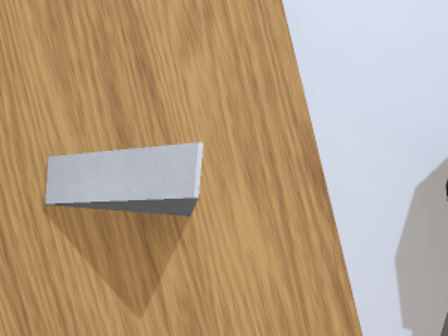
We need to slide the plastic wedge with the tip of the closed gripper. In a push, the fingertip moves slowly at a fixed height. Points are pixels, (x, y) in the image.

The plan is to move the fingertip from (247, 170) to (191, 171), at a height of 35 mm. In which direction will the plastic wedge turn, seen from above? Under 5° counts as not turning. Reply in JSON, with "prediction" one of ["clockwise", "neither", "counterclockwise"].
{"prediction": "neither"}
